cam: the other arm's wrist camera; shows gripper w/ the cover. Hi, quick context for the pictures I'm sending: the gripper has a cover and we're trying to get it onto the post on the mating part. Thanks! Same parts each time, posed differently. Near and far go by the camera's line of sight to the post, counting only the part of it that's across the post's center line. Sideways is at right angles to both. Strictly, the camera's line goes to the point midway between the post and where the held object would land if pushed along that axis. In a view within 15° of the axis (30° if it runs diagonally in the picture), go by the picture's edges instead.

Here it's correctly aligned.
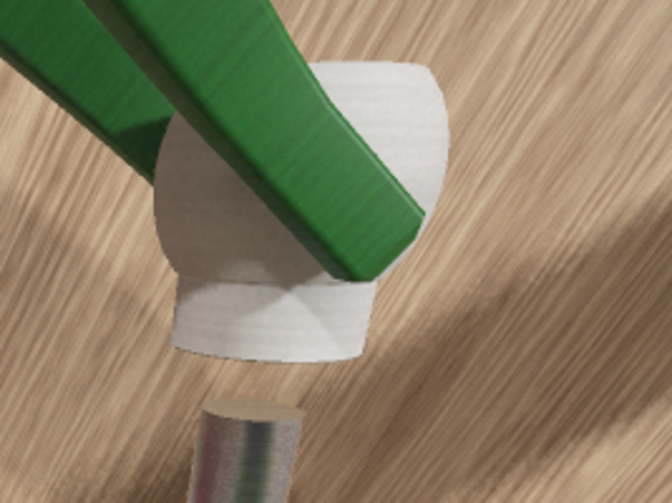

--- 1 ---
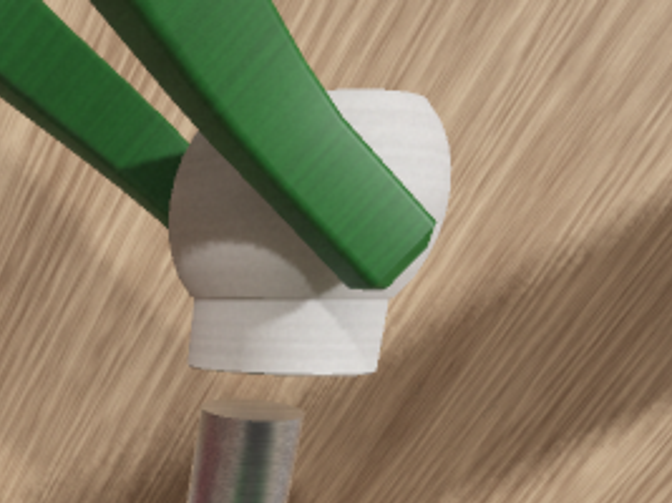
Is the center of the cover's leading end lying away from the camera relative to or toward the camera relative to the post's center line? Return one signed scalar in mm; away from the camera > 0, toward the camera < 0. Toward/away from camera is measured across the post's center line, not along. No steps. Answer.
3.5
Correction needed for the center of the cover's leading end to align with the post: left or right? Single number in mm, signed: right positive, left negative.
-2.5
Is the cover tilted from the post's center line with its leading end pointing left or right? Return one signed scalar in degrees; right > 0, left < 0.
2
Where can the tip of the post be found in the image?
(251, 409)

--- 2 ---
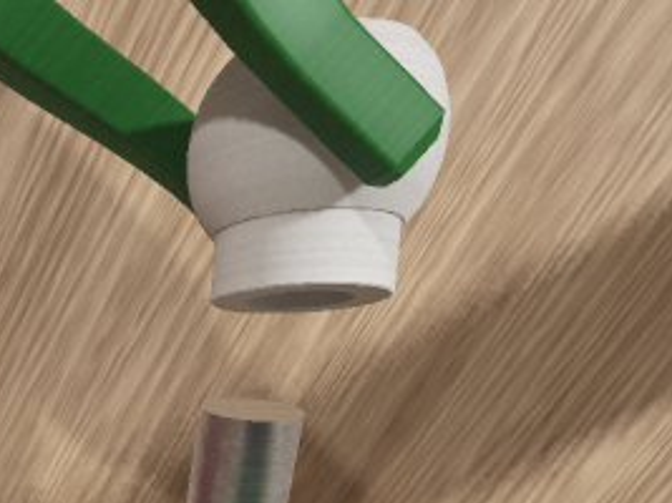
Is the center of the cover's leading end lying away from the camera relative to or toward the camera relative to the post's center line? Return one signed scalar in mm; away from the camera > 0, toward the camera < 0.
14.7
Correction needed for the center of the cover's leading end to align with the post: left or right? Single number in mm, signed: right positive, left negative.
-3.8
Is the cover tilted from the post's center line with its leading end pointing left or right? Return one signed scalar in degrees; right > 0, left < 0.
6
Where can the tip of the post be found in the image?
(251, 409)

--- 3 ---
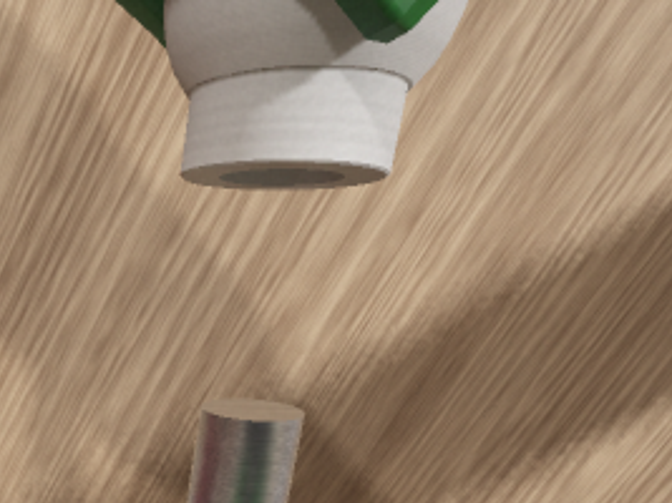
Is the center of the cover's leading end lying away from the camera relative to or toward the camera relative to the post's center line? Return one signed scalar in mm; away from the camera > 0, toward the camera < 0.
-0.9
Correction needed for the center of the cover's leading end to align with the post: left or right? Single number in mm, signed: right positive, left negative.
1.3
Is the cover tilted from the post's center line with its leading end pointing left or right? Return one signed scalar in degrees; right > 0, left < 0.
0
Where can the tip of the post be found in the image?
(251, 409)

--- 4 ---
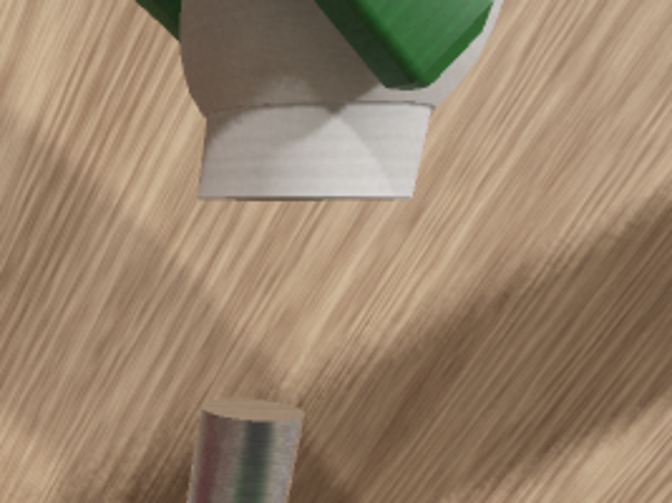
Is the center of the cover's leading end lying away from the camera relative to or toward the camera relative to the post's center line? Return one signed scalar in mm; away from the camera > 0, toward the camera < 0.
-3.1
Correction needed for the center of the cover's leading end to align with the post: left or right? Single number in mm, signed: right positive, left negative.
-1.4
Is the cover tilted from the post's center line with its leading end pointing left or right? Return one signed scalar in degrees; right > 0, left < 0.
0
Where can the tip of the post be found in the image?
(251, 409)

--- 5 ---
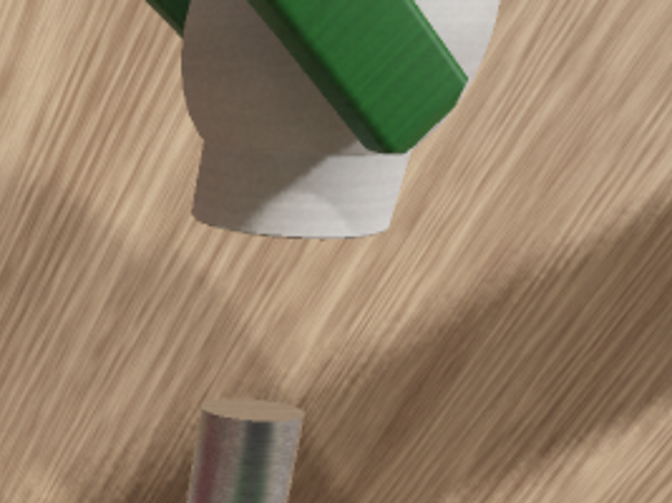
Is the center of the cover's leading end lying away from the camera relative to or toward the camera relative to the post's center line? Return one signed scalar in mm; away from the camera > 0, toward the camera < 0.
4.0
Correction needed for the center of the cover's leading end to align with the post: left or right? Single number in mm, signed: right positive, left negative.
-0.3
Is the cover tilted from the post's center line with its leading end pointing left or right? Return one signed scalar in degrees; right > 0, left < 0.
-3
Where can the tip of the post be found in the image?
(251, 409)

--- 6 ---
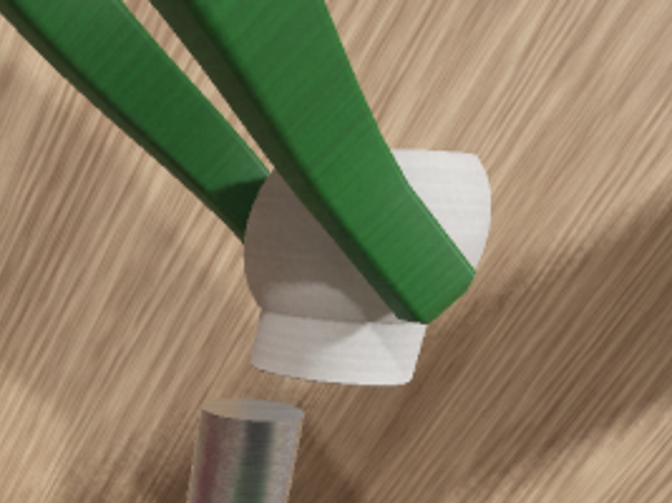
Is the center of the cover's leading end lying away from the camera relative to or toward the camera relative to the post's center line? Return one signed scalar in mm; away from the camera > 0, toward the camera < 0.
31.0
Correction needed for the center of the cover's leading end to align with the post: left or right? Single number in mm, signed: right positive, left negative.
-9.8
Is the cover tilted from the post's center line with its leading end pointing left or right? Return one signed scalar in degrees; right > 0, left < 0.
-2
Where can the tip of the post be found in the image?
(251, 409)

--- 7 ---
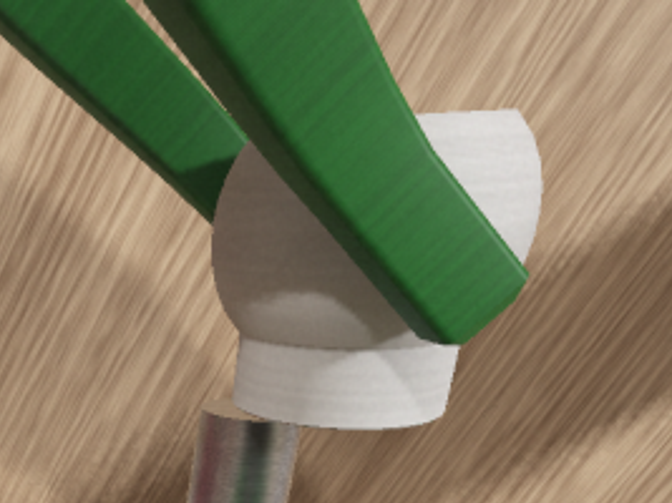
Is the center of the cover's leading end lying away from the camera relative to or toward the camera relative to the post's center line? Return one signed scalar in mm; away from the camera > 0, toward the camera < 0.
-7.7
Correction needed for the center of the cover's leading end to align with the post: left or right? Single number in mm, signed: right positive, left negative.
-10.1
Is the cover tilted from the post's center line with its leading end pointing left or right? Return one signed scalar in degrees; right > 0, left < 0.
2
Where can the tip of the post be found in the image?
(251, 409)
